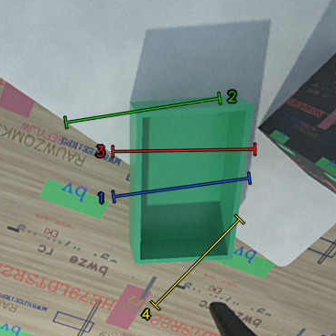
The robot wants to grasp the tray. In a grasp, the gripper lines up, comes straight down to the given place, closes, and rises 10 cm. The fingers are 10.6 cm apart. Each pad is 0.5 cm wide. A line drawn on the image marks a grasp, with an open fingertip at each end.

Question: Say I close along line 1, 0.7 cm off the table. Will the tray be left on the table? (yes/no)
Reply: no
